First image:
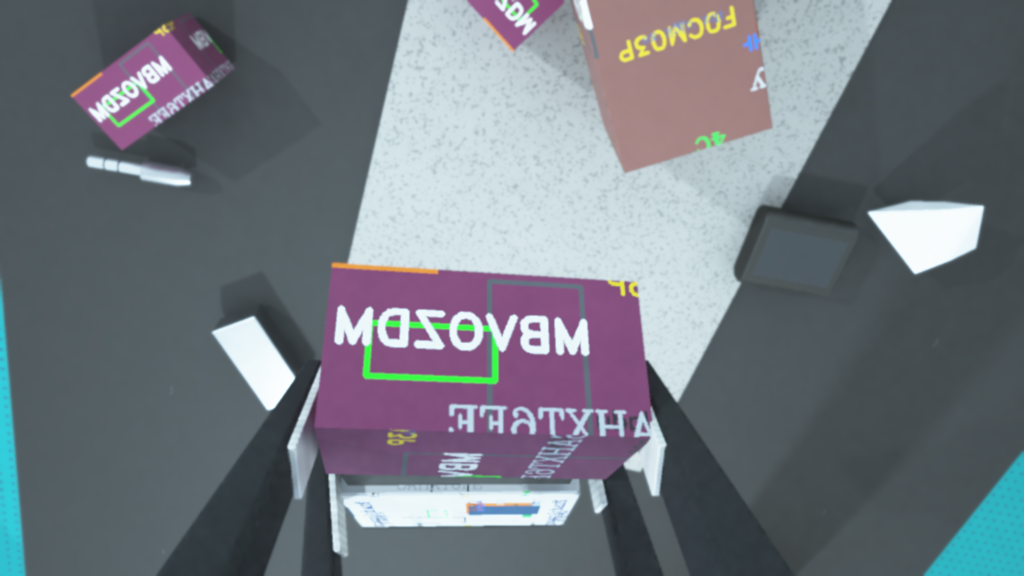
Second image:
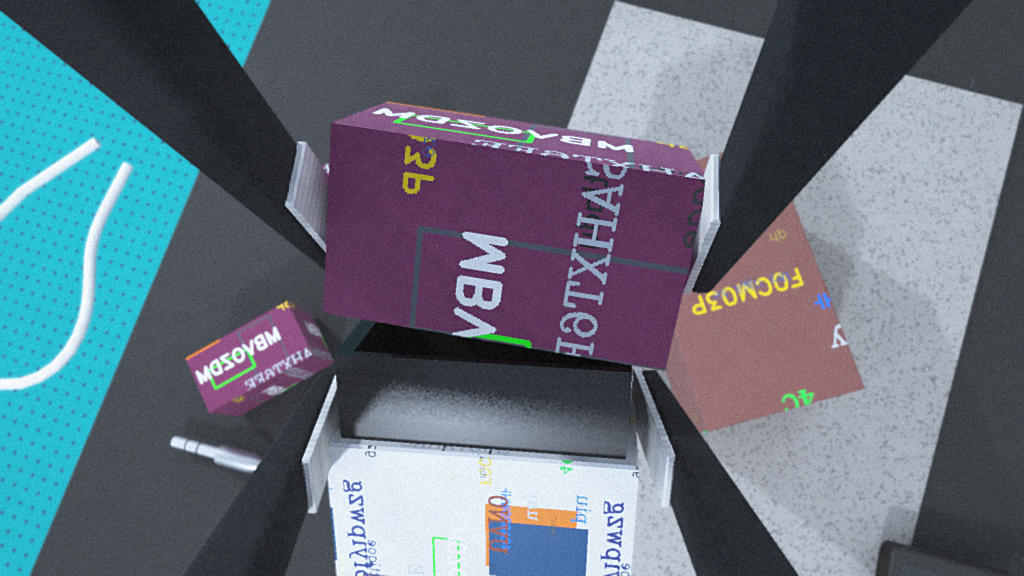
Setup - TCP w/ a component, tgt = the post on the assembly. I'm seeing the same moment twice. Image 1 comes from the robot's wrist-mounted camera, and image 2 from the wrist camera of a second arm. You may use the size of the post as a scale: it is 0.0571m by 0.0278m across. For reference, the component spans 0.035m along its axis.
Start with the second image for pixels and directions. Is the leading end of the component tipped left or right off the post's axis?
Left
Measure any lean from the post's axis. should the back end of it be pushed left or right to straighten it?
left
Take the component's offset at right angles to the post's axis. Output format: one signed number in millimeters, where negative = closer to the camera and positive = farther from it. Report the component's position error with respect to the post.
-1.4
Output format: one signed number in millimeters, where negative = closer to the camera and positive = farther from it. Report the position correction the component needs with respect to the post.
1.4
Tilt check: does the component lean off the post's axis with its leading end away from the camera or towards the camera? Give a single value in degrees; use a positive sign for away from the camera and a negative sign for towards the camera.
1
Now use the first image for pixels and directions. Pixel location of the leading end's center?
[470, 405]
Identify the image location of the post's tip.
[458, 409]
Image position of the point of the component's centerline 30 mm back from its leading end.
[486, 357]
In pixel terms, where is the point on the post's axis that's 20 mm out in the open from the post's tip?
[456, 381]
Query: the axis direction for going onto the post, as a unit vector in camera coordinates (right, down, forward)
[-0.04, 0.46, 0.89]
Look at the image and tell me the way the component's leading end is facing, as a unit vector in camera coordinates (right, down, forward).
[-0.16, 0.46, 0.87]
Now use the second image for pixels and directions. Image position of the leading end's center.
[503, 308]
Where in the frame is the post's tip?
[490, 333]
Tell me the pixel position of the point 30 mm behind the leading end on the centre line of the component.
[523, 161]
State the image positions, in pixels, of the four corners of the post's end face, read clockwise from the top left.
[376, 301], [628, 315], [632, 372], [333, 353]
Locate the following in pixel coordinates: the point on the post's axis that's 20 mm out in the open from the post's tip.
[490, 240]
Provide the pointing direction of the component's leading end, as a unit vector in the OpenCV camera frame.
[-0.13, 0.93, 0.36]
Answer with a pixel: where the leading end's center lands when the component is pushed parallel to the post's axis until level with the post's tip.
[503, 336]
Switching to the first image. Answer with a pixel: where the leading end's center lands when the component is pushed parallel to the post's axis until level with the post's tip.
[470, 413]
